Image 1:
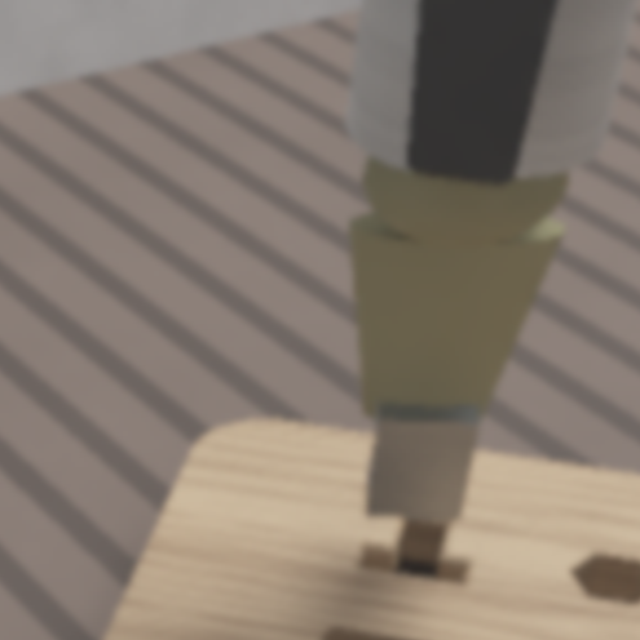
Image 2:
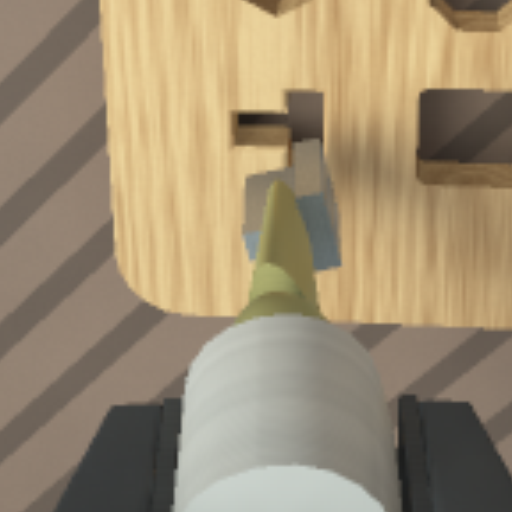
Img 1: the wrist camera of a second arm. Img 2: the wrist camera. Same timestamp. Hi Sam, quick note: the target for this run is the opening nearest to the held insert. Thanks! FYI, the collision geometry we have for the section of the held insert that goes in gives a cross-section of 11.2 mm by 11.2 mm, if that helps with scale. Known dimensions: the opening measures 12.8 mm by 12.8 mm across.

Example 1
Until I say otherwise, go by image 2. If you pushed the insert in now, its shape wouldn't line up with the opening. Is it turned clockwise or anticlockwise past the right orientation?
It's turned anticlockwise past it.

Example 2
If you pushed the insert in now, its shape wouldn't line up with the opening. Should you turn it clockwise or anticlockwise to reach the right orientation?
Turn it clockwise.

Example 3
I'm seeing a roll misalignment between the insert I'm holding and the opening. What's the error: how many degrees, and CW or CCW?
13° CCW

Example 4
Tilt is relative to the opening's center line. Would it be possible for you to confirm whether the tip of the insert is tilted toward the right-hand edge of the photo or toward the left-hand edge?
It is tilted toward the left-hand edge.

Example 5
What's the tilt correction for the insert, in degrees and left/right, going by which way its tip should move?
5° right

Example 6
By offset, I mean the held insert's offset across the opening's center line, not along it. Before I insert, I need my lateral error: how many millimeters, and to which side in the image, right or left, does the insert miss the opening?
2.4 mm, right

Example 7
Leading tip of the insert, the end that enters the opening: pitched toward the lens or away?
Away

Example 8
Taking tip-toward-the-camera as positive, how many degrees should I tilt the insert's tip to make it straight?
2 degrees

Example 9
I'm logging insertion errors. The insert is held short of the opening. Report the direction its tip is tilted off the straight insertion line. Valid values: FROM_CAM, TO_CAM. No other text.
FROM_CAM

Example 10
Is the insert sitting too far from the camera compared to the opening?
Yes

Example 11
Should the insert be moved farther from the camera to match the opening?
No

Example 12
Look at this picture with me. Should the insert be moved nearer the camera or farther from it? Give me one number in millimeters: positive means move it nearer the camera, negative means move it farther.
+1.7 mm
